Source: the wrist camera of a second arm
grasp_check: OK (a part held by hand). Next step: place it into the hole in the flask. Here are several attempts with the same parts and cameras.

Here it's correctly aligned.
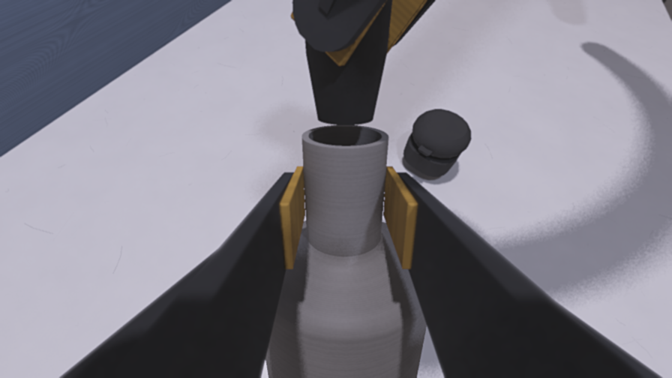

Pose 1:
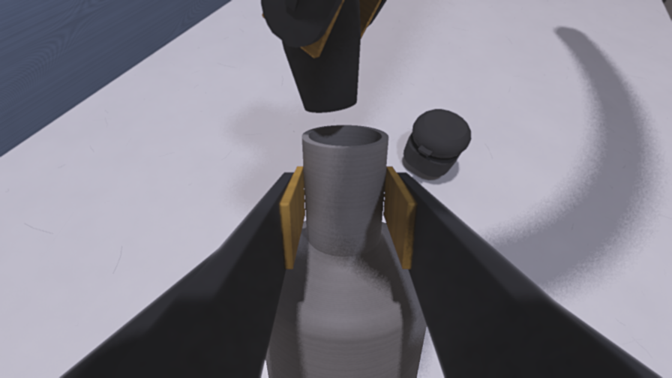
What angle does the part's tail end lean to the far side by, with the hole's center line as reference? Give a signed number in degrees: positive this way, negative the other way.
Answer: -5
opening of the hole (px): [345, 135]
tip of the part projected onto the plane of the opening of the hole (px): [330, 130]
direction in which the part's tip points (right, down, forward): [0.13, 0.85, 0.50]

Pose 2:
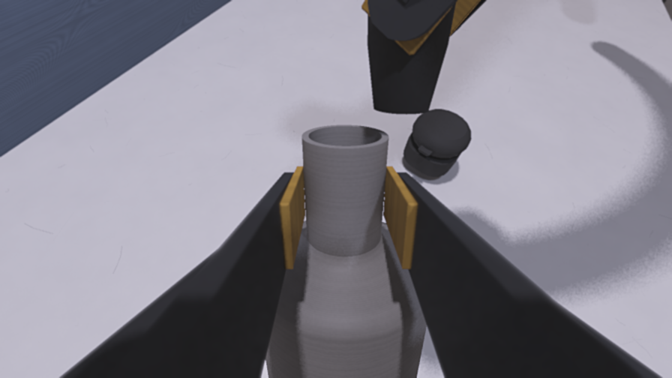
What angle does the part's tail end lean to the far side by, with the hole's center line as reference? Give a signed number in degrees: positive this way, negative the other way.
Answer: 0
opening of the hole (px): [345, 135]
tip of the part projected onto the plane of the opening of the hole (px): [398, 132]
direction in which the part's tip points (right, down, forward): [0.00, 0.90, 0.43]

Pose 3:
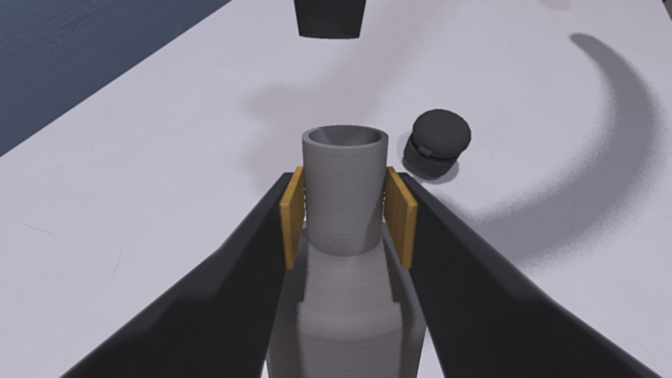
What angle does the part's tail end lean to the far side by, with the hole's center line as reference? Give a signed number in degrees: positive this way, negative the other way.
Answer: 3
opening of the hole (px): [345, 135]
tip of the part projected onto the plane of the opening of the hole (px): [330, 133]
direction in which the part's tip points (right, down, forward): [-0.03, 0.92, 0.39]

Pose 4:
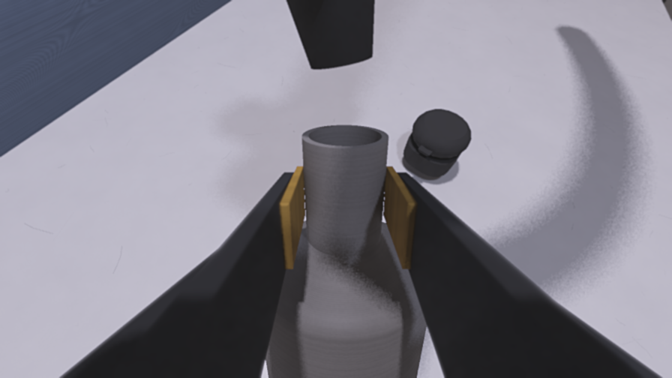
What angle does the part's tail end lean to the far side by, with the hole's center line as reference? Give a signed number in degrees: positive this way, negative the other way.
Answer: -5
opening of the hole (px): [345, 135]
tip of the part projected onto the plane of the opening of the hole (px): [340, 138]
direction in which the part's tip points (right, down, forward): [0.18, 0.85, 0.50]

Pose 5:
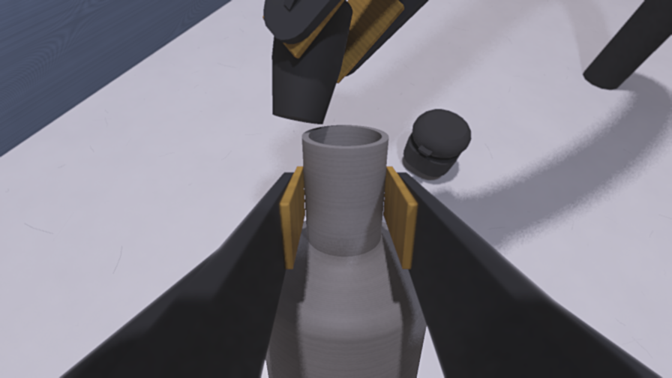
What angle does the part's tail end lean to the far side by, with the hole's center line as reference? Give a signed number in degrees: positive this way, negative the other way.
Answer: 18
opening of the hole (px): [345, 135]
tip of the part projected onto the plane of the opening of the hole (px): [298, 128]
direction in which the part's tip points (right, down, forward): [-0.17, 0.98, 0.13]

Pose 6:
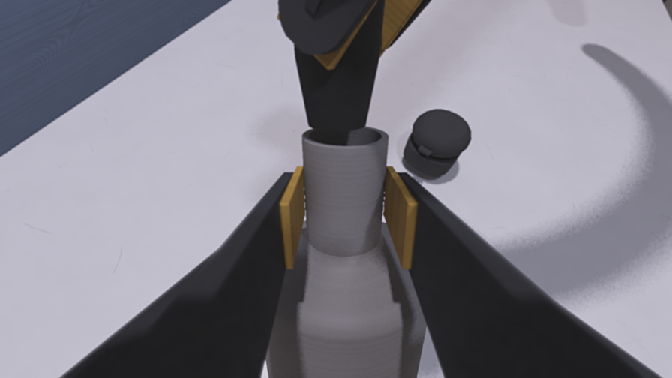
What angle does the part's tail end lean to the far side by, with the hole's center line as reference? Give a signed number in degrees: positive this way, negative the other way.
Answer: 0
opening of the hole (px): [345, 135]
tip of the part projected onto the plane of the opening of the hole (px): [337, 139]
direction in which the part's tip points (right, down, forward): [0.00, 0.90, 0.43]
